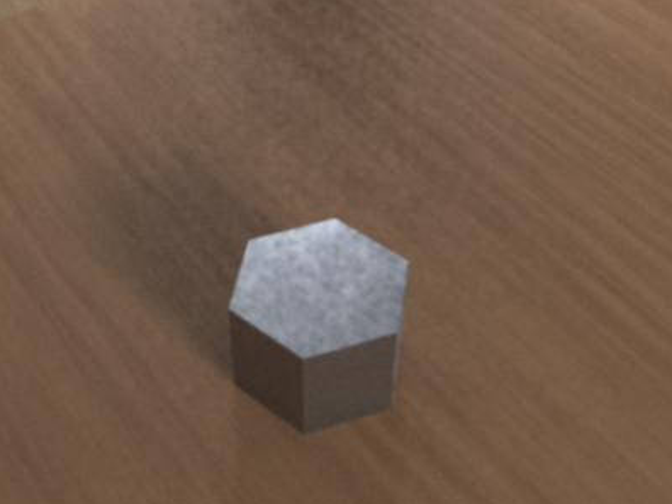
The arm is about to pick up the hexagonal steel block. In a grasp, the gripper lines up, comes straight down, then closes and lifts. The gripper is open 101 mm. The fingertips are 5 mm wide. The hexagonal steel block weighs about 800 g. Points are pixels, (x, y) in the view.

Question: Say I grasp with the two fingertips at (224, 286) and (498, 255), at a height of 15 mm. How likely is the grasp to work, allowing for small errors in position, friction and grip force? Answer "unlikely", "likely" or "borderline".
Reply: unlikely
